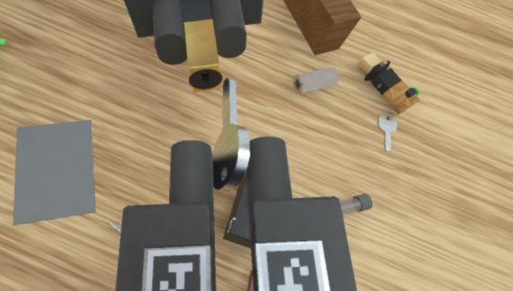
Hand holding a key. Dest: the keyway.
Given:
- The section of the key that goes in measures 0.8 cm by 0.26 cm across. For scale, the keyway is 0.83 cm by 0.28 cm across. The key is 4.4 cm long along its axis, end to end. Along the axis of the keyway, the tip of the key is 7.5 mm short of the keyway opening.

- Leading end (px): [227, 81]
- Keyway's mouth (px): [205, 79]
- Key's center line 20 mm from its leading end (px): [228, 124]
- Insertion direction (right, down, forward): [-0.12, -0.90, 0.43]
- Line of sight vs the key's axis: 48°
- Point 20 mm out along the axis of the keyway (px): [210, 122]
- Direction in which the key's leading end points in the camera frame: [0.00, -0.85, 0.53]
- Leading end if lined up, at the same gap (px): [207, 94]
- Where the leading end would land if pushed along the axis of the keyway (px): [225, 65]

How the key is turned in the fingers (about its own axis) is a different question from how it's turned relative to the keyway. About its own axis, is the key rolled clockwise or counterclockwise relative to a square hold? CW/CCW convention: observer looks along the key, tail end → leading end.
Clockwise

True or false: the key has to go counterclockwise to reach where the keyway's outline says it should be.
True.

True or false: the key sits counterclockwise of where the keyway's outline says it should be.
False.

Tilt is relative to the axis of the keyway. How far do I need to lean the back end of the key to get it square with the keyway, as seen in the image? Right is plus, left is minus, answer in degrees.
6°

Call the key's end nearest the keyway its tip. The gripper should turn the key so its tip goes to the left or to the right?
So the tip goes to the left.

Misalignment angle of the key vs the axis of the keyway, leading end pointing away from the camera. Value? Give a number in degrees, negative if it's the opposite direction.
7

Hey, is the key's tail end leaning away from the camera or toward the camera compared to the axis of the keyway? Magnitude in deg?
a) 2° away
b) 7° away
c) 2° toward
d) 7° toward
d

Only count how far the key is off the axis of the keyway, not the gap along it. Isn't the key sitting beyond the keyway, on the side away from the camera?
No

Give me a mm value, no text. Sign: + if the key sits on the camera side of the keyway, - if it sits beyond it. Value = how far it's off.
8
